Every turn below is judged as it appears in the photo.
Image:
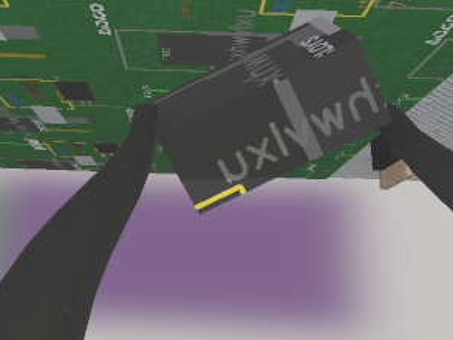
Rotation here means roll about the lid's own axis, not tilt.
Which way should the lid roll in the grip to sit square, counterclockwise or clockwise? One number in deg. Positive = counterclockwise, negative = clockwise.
-26.5
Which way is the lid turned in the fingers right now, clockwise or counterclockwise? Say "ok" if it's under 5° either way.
Counterclockwise
